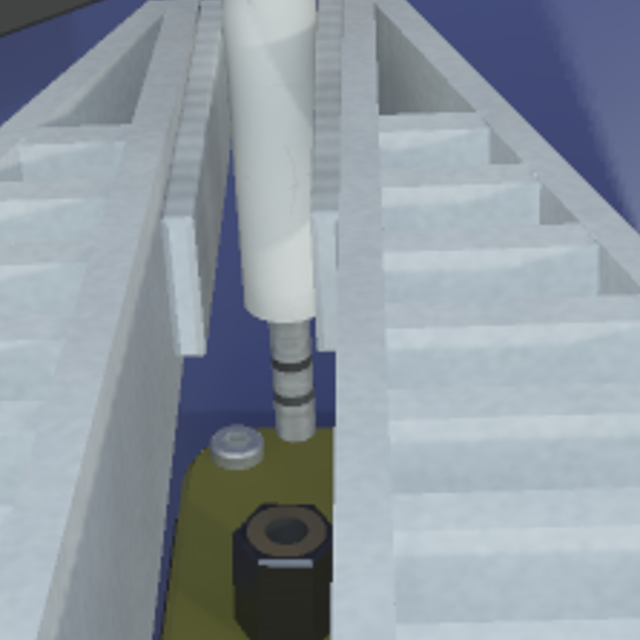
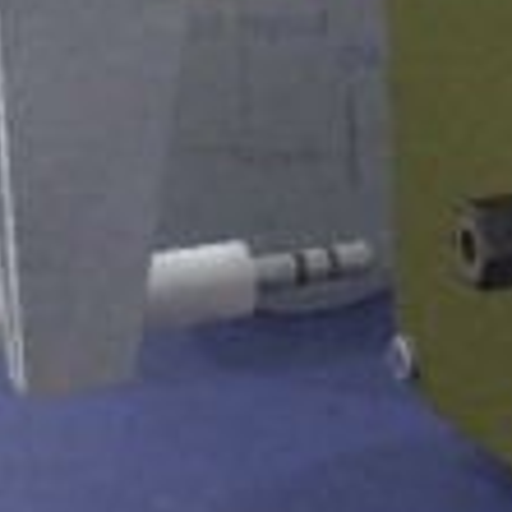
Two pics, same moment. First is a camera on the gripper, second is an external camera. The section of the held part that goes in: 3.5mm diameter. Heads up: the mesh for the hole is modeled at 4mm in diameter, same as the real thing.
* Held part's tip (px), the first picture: (296, 434)
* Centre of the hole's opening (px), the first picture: (286, 531)
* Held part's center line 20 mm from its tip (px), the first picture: (283, 237)
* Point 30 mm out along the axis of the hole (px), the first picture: (283, 243)
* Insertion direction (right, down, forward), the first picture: [0.00, 0.88, 0.47]
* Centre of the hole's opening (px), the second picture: (468, 247)
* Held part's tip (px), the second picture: (369, 258)
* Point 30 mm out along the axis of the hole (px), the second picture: (193, 287)
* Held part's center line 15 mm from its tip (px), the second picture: (233, 279)
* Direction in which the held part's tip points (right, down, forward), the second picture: [0.90, -0.10, 0.43]
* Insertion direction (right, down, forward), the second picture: [0.92, -0.10, 0.39]
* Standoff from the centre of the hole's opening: 11 mm
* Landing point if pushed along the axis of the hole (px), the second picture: (464, 244)
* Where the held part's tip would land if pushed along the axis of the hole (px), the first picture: (297, 531)
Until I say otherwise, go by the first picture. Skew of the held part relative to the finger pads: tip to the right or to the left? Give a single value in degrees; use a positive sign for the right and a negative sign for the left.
0
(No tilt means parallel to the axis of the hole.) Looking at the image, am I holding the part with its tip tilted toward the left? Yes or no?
No
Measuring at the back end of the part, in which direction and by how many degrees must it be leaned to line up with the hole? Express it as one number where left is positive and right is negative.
-3°
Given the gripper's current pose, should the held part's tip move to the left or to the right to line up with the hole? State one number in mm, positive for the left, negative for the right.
1
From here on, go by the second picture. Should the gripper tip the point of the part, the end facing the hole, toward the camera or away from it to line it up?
Toward the camera
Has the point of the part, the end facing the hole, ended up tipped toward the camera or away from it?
Away from it
